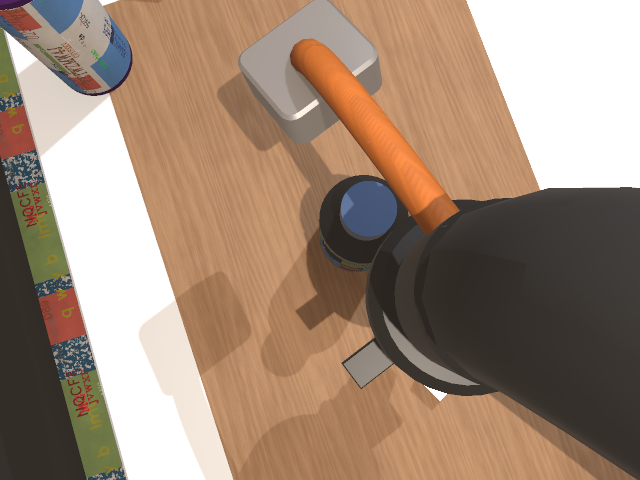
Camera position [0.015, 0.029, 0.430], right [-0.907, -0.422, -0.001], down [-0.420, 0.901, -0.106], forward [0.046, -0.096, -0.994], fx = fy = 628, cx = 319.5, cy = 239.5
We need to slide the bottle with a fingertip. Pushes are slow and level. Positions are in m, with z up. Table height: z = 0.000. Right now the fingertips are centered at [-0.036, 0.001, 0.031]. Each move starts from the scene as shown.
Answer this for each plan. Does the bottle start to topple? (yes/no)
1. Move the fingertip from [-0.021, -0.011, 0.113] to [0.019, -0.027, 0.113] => yes
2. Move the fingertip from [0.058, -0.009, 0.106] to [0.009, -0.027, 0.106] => yes
